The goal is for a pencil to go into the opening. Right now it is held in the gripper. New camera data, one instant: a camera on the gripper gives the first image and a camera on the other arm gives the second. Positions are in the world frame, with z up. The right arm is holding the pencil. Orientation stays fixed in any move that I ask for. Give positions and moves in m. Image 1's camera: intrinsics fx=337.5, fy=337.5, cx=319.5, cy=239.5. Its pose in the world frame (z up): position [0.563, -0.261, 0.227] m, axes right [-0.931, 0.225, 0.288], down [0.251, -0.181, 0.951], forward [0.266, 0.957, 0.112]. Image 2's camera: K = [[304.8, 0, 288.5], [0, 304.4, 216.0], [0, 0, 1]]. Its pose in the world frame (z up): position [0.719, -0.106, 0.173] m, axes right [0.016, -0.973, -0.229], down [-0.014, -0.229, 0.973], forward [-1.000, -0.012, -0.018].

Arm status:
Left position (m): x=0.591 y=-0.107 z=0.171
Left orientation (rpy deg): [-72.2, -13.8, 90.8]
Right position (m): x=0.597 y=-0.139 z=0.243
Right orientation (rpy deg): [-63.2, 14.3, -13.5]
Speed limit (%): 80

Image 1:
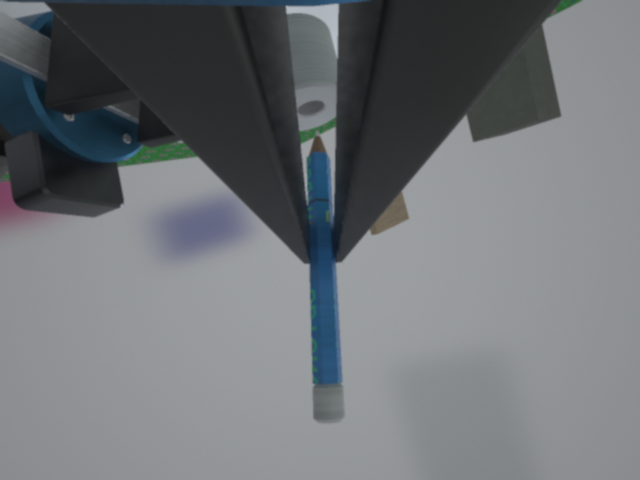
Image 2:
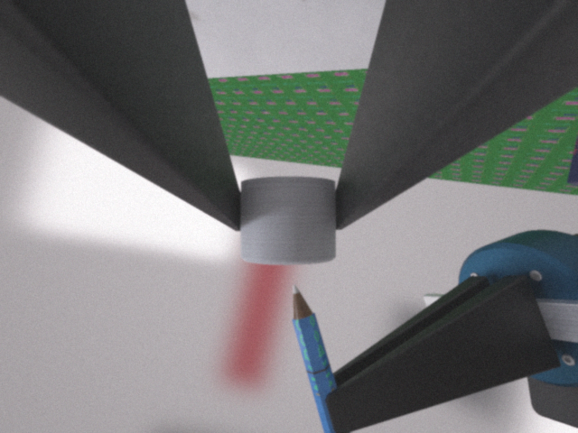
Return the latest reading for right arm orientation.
[-63.2, 14.3, -13.5]
